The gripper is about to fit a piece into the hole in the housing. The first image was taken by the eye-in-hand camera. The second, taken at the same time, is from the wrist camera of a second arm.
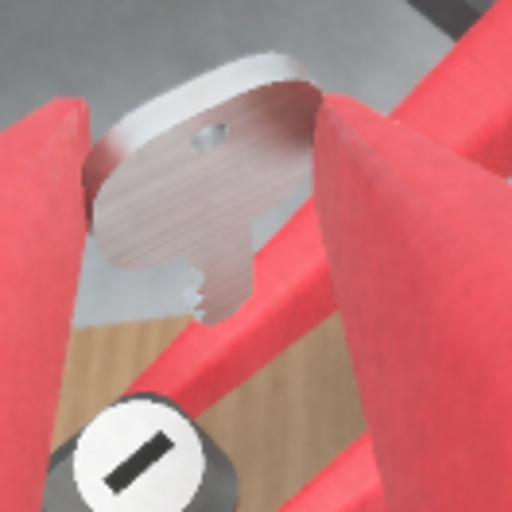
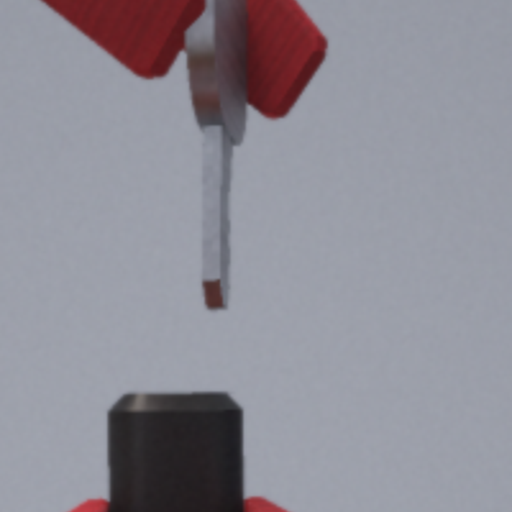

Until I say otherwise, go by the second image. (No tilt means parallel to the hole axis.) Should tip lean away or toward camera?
away
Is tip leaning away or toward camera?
toward
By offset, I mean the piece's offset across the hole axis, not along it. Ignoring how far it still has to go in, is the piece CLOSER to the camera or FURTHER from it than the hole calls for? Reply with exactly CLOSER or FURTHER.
CLOSER
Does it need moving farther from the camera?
Yes.
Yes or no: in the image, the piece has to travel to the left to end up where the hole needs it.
Yes
